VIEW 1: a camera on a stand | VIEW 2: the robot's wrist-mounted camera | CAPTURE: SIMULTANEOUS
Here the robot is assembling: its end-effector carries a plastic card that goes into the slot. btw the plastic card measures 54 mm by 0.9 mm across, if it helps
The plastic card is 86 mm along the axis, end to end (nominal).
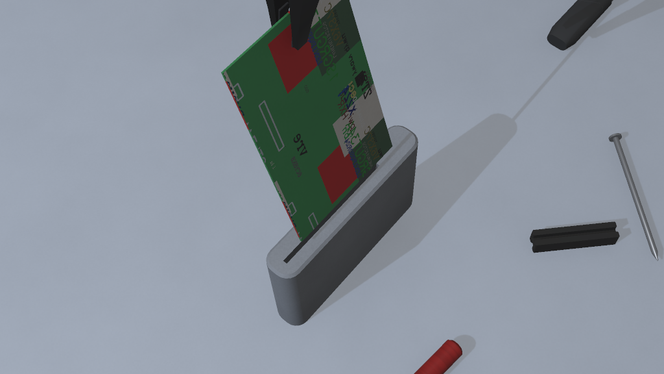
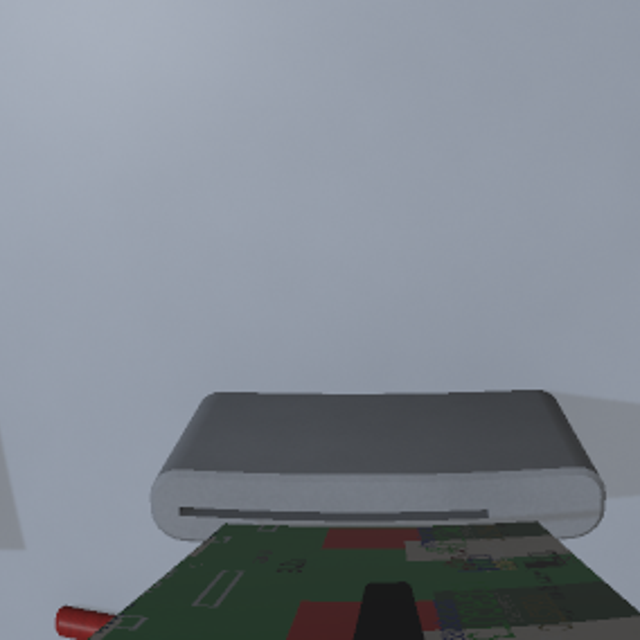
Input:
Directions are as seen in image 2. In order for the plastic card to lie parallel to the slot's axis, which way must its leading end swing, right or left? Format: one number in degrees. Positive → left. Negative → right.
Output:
1
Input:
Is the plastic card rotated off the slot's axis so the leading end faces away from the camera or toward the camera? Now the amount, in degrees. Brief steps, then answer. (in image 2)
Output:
Leading end at [381, 528]
30 mm back along its center line: [380, 558]
If it were straight, that would be at [380, 611]
The difference has a component of 49.0 px toward the camera
At about 5.74 px/mm, that's 49.0 / 5.74 = 8.5 mm
Its tail end leans asin(8.5 / 30) = 16° that way, so its leading end points away from the camera
Answer: 16° away
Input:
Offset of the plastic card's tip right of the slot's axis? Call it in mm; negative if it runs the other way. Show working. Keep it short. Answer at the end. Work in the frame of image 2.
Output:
Leading end at [381, 528], slot at [332, 516]
Gap along the axis ≈ 4.0 mm
Pushed straight in, it lands at [381, 519]
Its miss has a component of 48.4 px right
Scale that way ≈ 5.69 px/mm
Offset = 48.4 / 5.69 = 8.5 mm
Answer: 8.5
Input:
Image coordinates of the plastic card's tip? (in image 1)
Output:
[347, 192]
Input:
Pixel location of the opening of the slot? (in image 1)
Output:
[332, 211]
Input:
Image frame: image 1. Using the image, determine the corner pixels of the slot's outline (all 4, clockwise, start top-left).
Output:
[375, 163], [378, 166], [287, 262], [284, 259]
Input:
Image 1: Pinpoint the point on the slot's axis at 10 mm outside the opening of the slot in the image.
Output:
[331, 199]
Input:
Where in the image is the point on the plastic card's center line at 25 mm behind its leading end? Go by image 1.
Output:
[331, 149]
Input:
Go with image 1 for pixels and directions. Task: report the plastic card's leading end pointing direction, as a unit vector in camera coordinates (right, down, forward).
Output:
[0.25, 0.63, 0.73]
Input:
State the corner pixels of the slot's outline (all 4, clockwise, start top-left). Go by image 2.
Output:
[181, 506], [485, 509], [485, 518], [182, 515]
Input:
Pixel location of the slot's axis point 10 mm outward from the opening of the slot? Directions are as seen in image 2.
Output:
[330, 540]
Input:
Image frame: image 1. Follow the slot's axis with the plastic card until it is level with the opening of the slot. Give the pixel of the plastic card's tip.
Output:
[348, 197]
